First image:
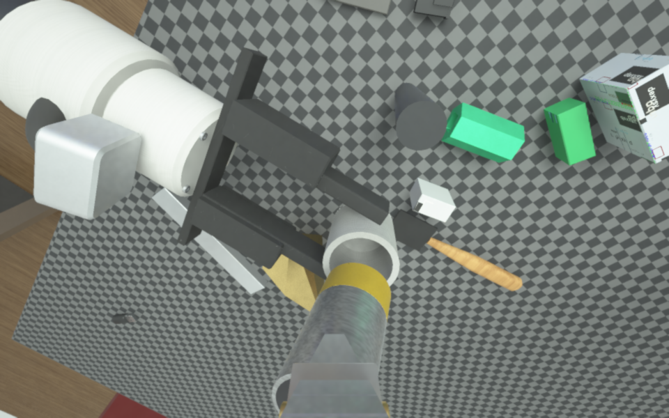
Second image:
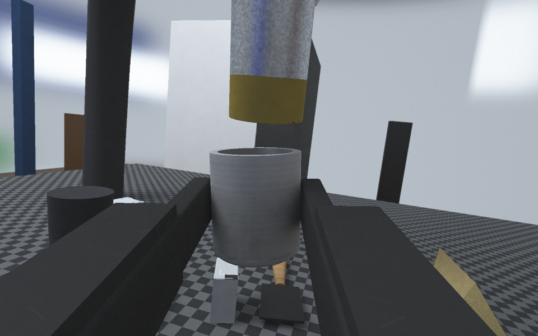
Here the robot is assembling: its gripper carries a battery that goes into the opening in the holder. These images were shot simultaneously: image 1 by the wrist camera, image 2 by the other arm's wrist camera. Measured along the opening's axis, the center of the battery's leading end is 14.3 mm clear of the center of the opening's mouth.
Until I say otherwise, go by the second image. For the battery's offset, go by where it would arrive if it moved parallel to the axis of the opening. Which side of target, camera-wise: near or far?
Far.
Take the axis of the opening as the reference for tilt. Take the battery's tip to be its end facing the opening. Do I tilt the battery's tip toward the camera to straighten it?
Yes.
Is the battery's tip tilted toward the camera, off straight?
No.
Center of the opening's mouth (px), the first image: (360, 265)
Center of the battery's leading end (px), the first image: (357, 290)
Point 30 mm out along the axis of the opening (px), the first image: (358, 304)
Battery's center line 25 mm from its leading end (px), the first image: (345, 327)
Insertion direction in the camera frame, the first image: [0.11, -0.40, 0.91]
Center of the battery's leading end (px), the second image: (265, 118)
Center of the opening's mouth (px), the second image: (255, 150)
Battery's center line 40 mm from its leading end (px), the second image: (272, 19)
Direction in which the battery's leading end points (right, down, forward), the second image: [-0.07, 0.95, 0.31]
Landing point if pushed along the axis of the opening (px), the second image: (266, 150)
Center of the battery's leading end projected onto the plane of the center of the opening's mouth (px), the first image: (358, 273)
